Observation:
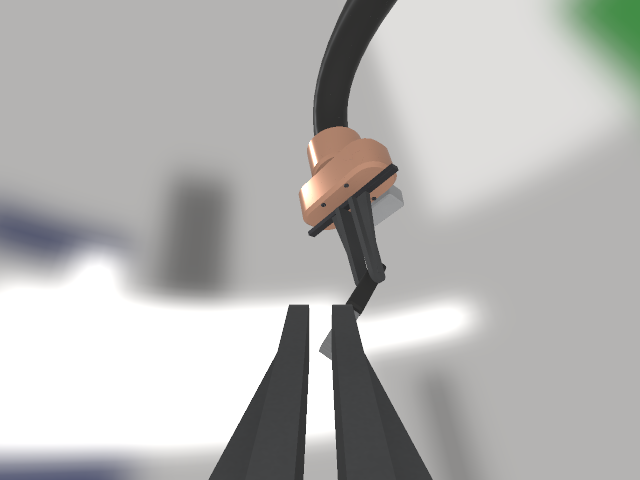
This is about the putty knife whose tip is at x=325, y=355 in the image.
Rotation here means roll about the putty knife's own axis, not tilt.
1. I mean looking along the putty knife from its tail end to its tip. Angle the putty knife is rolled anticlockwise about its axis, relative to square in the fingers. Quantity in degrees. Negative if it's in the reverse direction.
-19
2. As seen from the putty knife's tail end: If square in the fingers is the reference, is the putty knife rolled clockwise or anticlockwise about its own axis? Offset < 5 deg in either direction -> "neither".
clockwise
